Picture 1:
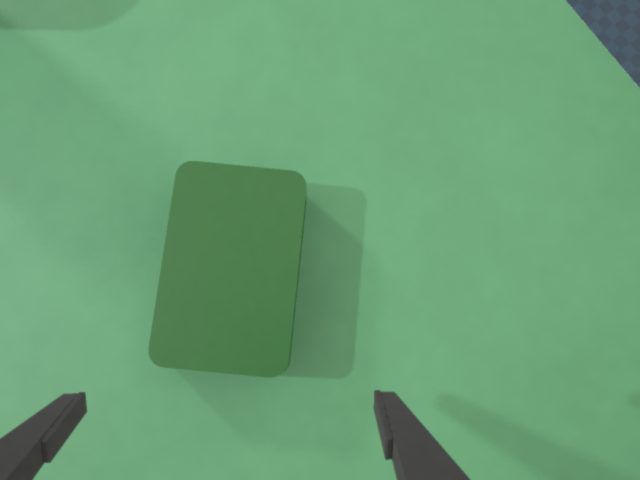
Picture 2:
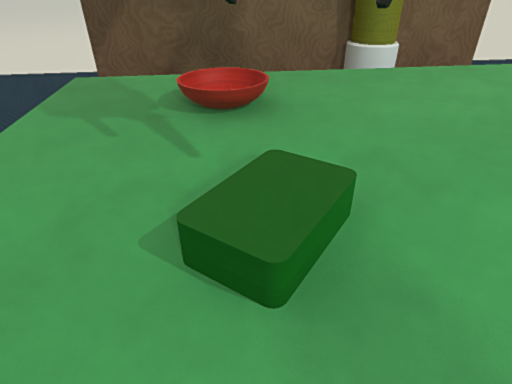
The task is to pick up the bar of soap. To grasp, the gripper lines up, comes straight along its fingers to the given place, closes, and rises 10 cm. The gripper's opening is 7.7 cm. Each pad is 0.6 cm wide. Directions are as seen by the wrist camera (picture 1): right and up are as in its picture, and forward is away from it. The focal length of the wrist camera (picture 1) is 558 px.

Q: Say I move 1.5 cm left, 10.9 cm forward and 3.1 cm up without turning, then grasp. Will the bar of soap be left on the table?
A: No.

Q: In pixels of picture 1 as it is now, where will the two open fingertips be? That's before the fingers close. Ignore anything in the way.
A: (152, 265) and (319, 265)

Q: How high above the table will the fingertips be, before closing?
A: 0.8 cm

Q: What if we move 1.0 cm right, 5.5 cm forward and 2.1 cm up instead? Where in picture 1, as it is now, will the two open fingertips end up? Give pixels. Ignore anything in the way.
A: (176, 300) and (386, 300)

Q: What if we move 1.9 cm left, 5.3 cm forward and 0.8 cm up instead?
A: (96, 338) and (309, 337)

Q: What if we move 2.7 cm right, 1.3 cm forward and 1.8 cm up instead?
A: (196, 326) and (459, 325)

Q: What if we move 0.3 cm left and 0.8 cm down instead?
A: (74, 430) and (361, 427)

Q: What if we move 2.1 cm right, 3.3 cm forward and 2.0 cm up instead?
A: (194, 311) and (429, 310)

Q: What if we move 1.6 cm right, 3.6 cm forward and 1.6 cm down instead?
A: (181, 418) and (412, 417)
